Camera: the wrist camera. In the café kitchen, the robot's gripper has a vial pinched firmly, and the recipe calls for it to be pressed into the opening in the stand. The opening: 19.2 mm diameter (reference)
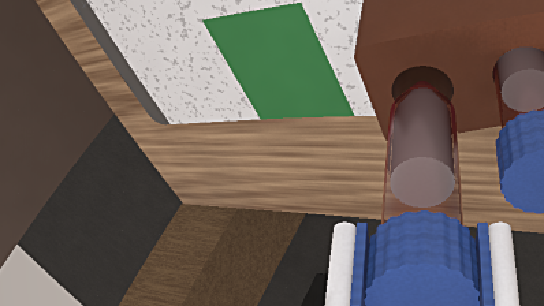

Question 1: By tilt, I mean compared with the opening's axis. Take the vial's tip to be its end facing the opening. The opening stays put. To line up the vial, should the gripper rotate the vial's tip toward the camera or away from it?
Rotate the tip 7° toward the camera.

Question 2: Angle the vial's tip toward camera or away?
toward

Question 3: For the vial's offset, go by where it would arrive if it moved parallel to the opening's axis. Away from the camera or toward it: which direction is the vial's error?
Toward the camera.

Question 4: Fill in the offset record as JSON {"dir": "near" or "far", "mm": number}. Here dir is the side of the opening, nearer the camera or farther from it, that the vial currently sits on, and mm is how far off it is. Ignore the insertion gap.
{"dir": "near", "mm": 2.6}
